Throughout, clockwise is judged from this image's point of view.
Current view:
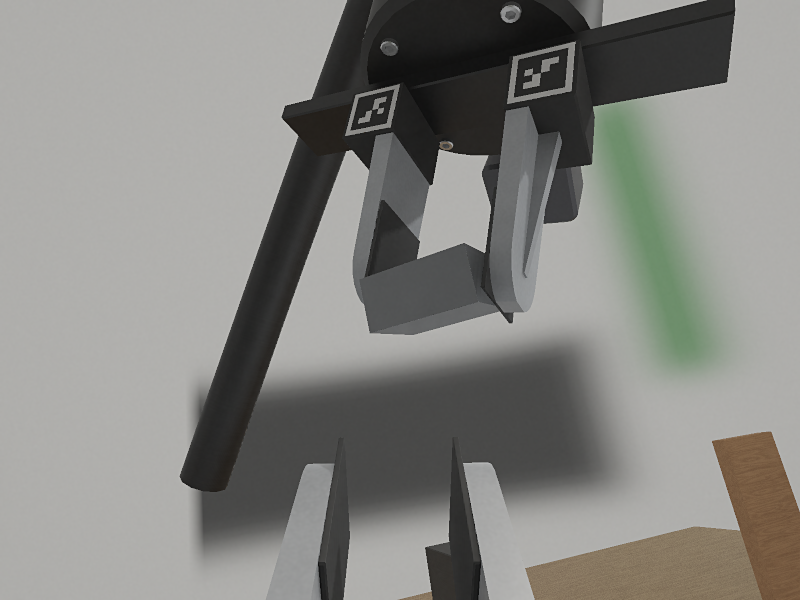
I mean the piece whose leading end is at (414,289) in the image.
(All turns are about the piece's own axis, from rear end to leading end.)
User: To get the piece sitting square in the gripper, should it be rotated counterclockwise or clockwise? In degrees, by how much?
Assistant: clockwise, 15.3°
